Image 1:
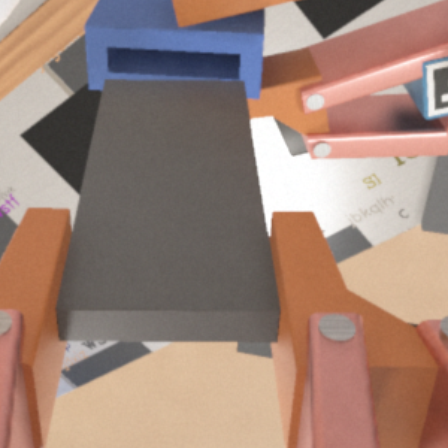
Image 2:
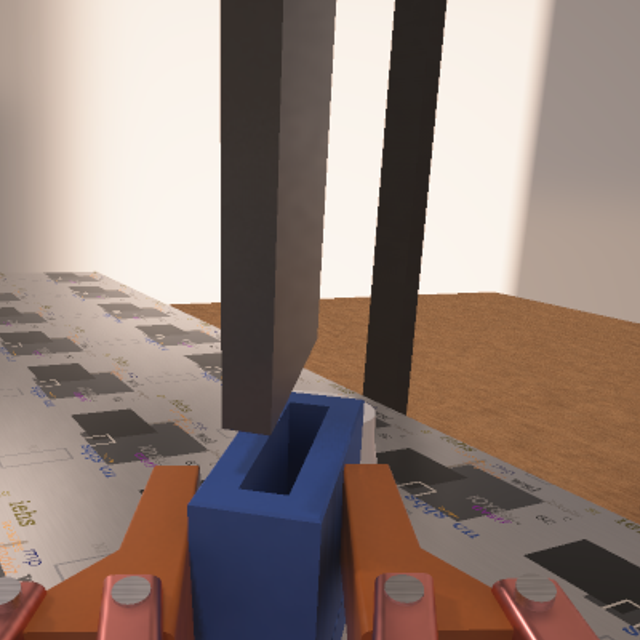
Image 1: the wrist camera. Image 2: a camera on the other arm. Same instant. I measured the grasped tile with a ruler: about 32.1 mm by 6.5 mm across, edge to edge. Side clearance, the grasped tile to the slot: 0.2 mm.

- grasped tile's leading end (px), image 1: (174, 92)
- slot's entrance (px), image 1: (173, 63)
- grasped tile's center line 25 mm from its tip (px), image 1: (173, 147)
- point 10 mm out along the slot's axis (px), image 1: (168, 82)
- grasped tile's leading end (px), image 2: (275, 379)
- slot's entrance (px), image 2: (289, 442)
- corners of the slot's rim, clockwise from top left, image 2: (289, 402), (329, 406), (289, 495), (238, 488)
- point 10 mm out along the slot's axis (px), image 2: (291, 380)
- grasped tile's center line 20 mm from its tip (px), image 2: (279, 246)
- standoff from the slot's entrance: 10.6 mm
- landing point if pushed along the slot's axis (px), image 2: (273, 445)
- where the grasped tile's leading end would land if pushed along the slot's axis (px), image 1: (179, 71)
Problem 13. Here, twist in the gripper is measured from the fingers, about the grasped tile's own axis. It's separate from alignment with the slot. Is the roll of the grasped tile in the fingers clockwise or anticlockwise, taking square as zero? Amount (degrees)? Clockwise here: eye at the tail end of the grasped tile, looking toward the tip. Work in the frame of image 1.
0°
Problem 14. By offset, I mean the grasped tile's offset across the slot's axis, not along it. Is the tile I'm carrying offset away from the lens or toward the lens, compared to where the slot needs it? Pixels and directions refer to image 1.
It's offset away from the lens.
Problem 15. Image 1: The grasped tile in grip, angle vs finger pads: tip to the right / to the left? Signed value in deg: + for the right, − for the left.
0
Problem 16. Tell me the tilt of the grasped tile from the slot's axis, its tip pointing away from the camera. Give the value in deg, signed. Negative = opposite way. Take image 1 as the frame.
3
